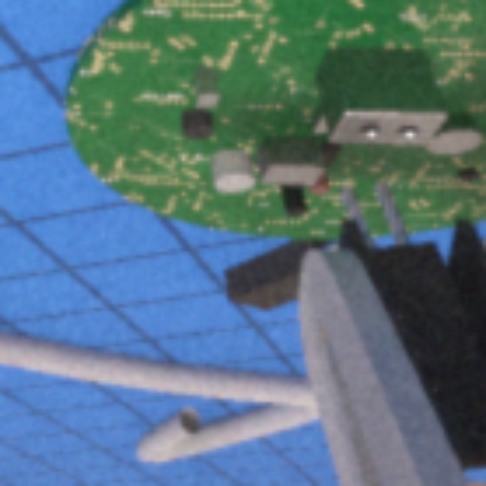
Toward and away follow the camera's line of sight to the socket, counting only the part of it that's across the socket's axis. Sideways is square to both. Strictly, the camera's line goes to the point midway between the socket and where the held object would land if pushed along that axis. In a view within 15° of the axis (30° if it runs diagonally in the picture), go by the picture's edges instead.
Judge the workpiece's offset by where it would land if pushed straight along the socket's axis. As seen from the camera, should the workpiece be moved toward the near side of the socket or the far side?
near
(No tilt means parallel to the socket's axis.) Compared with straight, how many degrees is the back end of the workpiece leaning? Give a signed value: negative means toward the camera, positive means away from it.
+3°
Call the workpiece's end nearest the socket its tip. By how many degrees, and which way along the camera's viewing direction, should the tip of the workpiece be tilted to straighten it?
3° away from the camera
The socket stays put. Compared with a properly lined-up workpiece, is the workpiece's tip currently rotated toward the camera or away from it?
The tip is rotated 3° toward the camera.
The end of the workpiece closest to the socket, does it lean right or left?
It leans left.
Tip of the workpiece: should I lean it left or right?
Right.
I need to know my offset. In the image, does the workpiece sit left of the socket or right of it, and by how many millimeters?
Left of it, 5 mm
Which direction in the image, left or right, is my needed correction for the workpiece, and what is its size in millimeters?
Right, 5 mm
